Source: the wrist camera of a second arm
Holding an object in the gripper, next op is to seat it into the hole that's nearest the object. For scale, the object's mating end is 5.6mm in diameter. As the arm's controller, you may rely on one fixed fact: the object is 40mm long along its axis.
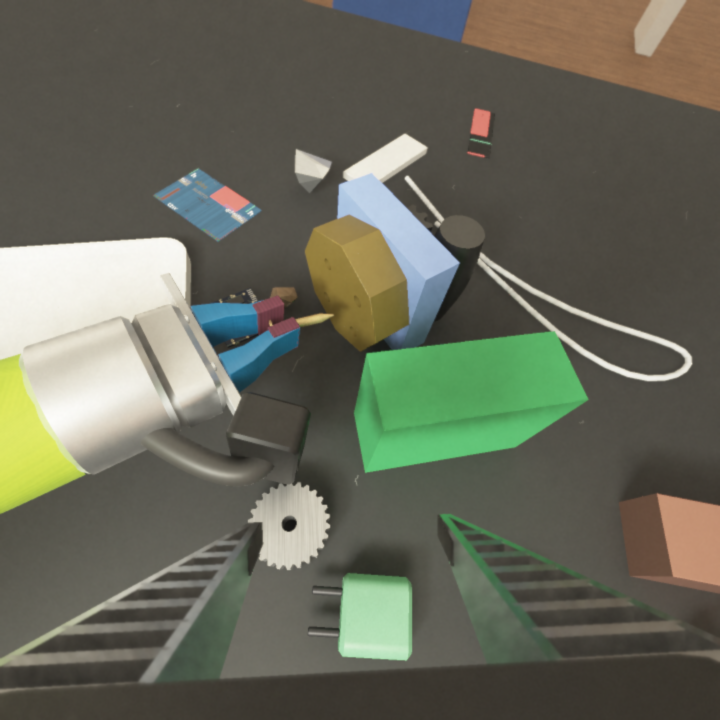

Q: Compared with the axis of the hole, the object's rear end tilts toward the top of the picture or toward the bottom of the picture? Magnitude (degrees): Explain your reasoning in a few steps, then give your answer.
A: Tip at (333, 314)
20 mm back along its center line: (302, 322)
If it were straight, that would be at (306, 328)
The difference has a component of 7.1 px toward the top of the picture
At about 1.64 px/mm, that's 7.1 / 1.64 = 4.3 mm
Its rear end leans asin(4.3 / 20) = 12° that way, so its tip points toward the bottom of the picture
Final answer: 12 degrees up
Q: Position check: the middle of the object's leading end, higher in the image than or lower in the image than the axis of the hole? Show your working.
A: Tip at (333, 314), hole at (357, 301)
Gap along the axis ≈ 17.9 mm
Pushed straight in, it lands at (357, 303)
Its miss has a component of 1.5 px toward the bottom of the picture
Scale that way ≈ 1.57 px/mm
Offset = 1.5 / 1.57 = 1.0 mm
Final answer: Lower
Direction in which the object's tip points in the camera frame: [0.94, -0.25, 0.23]
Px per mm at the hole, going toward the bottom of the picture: 1.6
